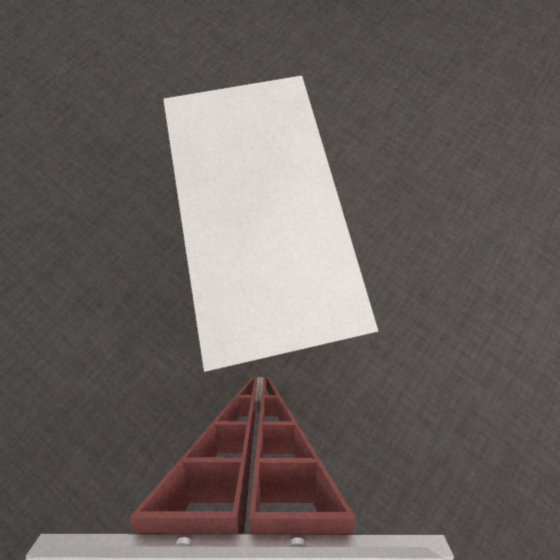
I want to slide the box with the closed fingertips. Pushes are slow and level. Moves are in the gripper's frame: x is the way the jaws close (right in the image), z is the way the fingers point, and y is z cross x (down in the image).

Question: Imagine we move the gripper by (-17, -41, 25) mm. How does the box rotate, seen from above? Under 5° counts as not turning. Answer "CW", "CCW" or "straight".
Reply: CW
